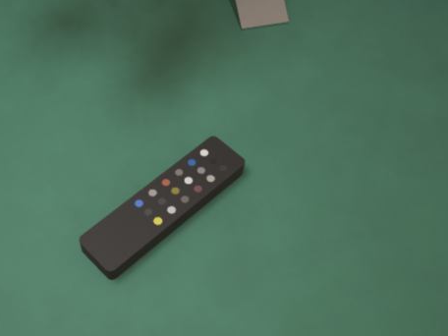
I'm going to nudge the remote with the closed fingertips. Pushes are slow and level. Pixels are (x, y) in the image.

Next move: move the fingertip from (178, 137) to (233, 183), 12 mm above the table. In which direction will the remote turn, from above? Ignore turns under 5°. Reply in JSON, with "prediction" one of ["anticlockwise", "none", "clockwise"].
{"prediction": "clockwise"}
